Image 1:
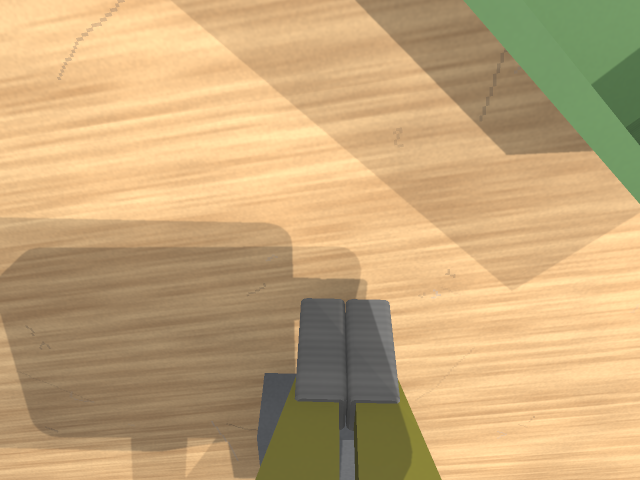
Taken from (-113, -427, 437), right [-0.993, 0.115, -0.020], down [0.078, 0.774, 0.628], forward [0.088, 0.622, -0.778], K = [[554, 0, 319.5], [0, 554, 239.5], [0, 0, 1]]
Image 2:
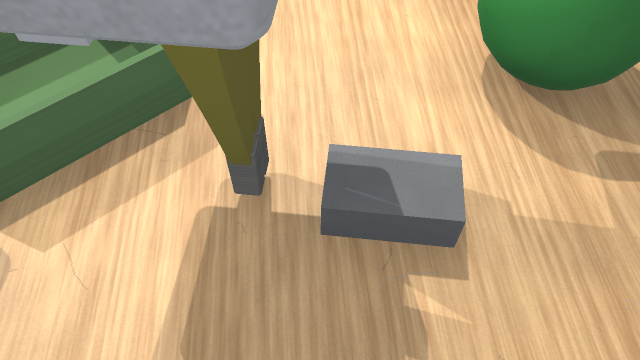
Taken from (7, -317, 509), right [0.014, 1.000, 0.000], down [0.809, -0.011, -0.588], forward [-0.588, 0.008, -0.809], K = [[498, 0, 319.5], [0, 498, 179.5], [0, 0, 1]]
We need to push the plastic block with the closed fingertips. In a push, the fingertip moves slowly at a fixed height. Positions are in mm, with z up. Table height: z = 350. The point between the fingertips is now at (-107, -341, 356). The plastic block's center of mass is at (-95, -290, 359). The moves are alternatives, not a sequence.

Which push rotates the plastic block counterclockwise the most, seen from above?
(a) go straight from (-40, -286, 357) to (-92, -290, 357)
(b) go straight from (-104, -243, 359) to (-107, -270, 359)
(b)
